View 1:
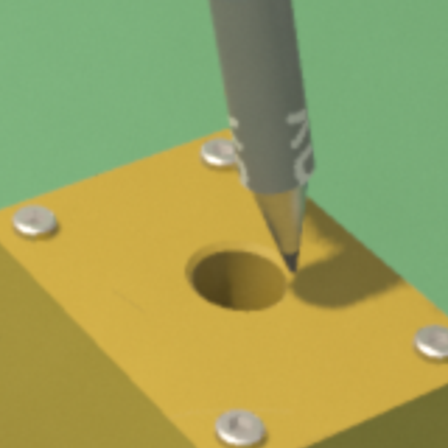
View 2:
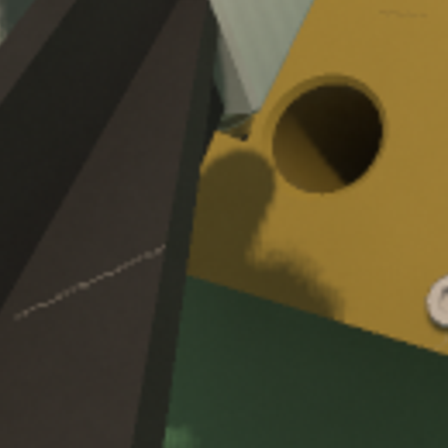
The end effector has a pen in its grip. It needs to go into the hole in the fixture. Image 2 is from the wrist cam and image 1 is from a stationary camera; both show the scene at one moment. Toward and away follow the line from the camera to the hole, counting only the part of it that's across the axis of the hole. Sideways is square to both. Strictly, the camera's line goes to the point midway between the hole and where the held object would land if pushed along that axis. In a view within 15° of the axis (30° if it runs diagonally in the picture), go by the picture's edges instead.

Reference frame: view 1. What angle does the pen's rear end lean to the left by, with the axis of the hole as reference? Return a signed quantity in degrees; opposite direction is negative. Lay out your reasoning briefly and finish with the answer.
Leading end at (293, 271)
30 mm back along its center line: (260, 67)
If it were straight, that would be at (332, 65)
The difference has a component of 70.4 px to the left
At about 8.83 px/mm, that's 70.4 / 8.83 = 8.0 mm
Its rear end leans asin(8.0 / 30) = 15° that way, so its leading end points to the right
=> +15

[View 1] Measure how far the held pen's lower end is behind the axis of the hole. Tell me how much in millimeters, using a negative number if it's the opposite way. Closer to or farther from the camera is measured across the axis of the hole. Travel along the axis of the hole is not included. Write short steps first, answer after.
View 1: leading end at (293, 271), hole at (240, 275)
View 2: leading end at (244, 137), hole at (324, 137)
Let g be the gap along the axis, d the offset away from view 1's camera, and s the offset to the right in view 1
s ≈ 6.5 mm
In view 1 it looks 1.4 mm out along the axis: 0.78 g + 0.63 d - 0.01 s = 1.4
In view 2 it looks 7.5 mm out along the axis: 0.41 g - 0.72 d + 0.56 s = 7.5
Solving: g = 4.3 mm, d = -2.9 mm
=> -2.9

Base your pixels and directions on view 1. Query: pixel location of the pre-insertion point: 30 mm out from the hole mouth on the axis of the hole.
(273, 75)

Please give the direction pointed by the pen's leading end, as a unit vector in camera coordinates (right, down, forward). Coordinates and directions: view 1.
[0.24, 0.68, 0.70]

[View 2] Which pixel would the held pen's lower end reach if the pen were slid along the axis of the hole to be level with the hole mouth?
(260, 143)

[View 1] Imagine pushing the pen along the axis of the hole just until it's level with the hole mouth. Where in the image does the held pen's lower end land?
(288, 297)

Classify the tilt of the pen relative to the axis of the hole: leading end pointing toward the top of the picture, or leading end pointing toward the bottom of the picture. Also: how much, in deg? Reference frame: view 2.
13 degrees down

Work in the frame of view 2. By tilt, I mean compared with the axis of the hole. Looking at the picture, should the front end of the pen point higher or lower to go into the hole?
higher

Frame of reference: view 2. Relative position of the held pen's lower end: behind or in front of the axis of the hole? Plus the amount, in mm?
6.4 mm behind
